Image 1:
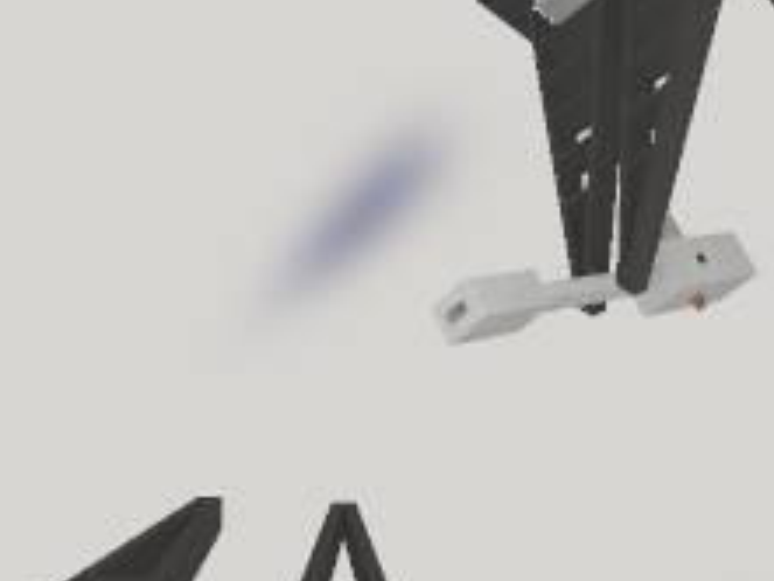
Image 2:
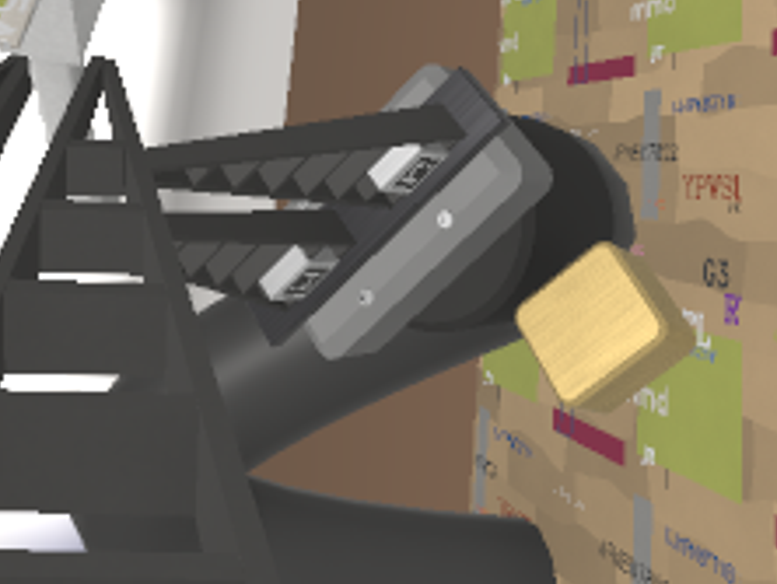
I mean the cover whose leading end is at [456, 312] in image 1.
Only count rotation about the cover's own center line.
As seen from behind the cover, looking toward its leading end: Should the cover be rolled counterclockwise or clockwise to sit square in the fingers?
counterclockwise

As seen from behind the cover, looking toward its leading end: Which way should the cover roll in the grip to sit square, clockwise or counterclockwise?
counterclockwise

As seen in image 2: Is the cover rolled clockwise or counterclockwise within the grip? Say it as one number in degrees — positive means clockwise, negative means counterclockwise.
+9

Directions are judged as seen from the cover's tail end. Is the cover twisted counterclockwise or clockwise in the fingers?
clockwise
